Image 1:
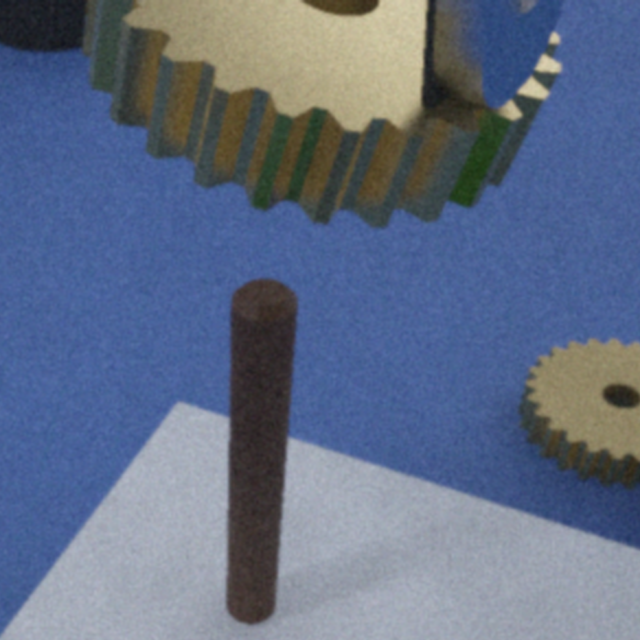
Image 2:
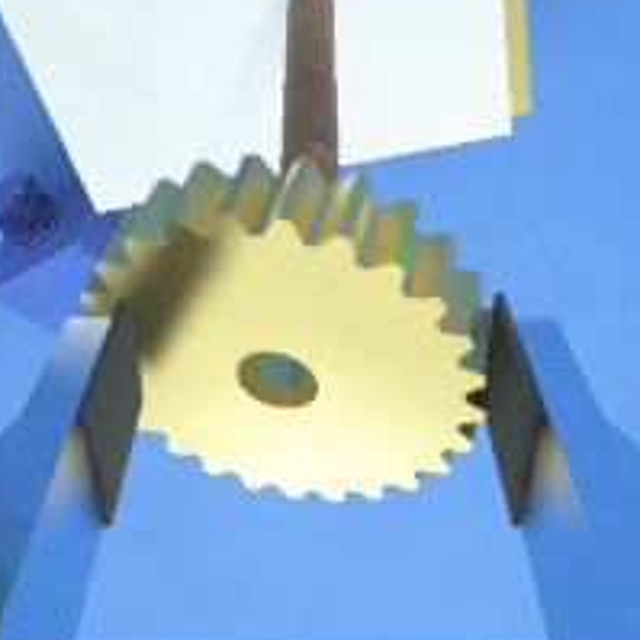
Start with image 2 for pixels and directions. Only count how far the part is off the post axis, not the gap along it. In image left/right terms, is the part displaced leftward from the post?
Yes

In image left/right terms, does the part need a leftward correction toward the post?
No

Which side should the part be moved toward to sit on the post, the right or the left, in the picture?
right

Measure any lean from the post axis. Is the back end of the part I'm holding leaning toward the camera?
No.

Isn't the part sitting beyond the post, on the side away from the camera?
Yes

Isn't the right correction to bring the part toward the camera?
Yes

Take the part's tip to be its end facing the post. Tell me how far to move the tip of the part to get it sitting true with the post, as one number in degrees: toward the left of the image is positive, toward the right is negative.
13°

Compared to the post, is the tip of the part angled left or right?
Right.

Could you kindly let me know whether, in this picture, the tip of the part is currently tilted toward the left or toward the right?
The tip is tilted toward the right.
